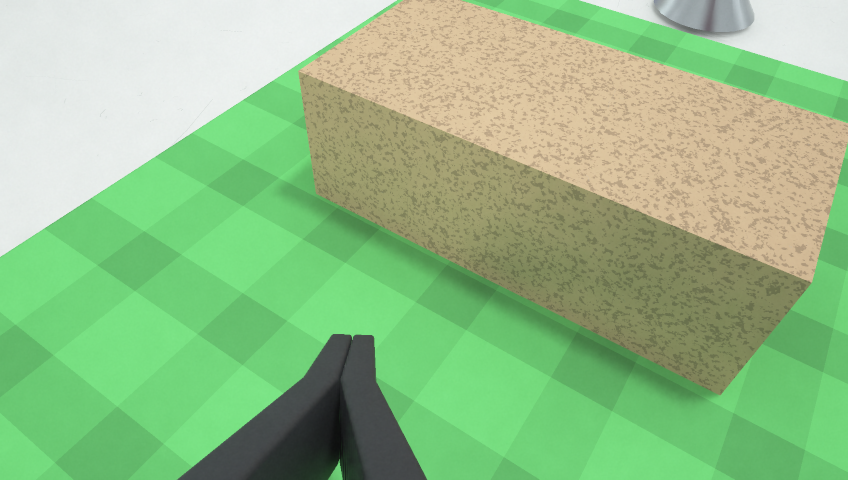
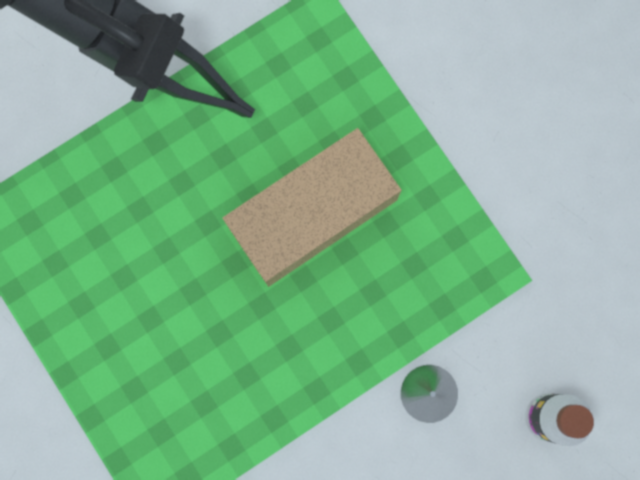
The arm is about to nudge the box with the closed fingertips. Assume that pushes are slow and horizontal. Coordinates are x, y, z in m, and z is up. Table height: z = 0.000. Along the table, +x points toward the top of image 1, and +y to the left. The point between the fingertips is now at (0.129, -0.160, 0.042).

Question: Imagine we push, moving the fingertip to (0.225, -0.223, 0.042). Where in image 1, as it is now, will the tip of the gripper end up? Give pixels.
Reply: (571, 112)

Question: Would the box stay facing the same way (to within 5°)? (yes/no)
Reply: yes

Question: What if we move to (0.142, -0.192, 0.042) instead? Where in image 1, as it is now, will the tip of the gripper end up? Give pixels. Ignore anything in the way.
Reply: (496, 326)
